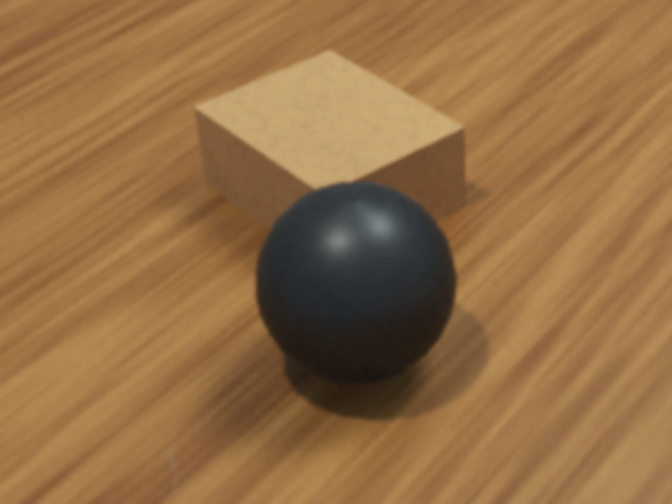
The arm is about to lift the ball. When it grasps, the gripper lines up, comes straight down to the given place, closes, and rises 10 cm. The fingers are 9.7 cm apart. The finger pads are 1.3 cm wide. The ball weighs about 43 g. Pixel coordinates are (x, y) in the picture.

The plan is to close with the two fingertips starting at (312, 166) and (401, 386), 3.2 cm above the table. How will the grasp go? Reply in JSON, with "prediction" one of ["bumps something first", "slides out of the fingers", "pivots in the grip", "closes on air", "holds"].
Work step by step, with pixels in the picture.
Way in: clear.
The fingers overlap it by 2.0 cm from their tips.
Width at the pads: 4.9 cm
Once gripped, the pads press on it about 10° from head-on.
Weight: about 43 g
Center of mass: (356, 282), 0.1 cm horizontally from the middle of where it's gripped
The pads can hold that.
Answer: {"prediction": "holds"}
